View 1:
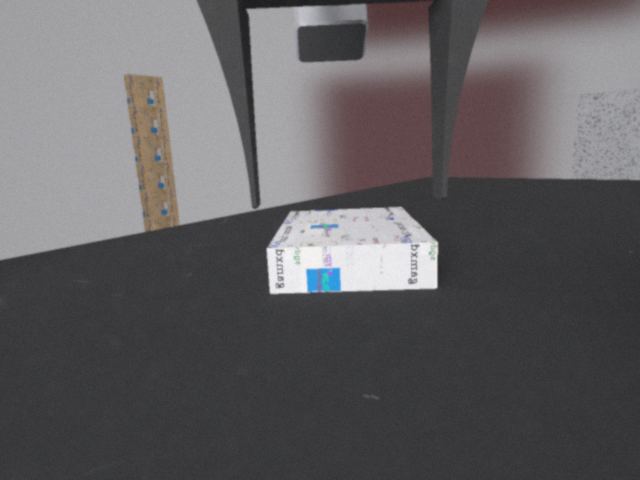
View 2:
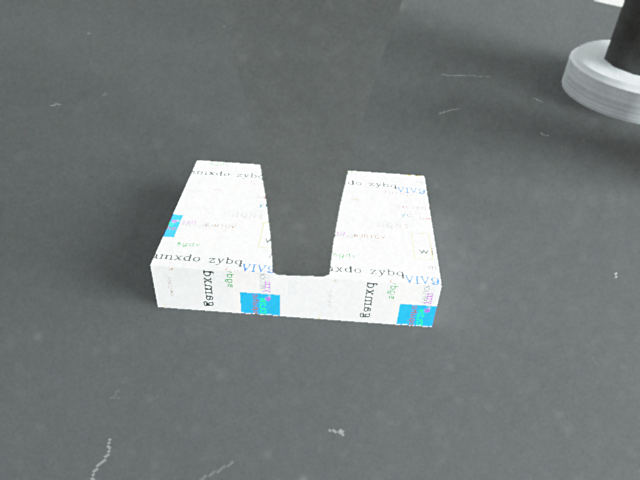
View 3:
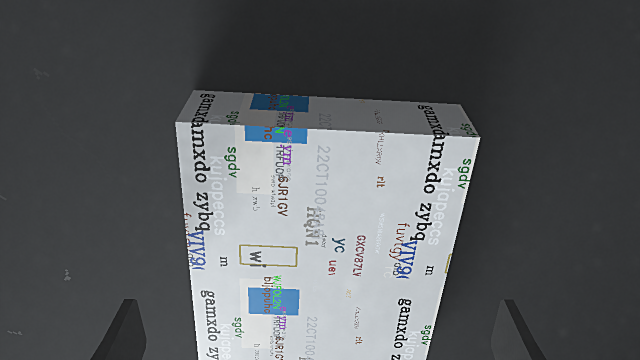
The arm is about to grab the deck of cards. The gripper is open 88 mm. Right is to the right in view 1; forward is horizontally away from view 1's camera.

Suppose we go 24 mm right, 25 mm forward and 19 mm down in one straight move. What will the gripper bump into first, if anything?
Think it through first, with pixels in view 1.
Path of the gripper's tip: (348, 202) to (390, 228)
Height above the table: 29 mm to 10 mm
After 22 mm, a finger hits the deck of cards at (285, 224).
Answer: The deck of cards
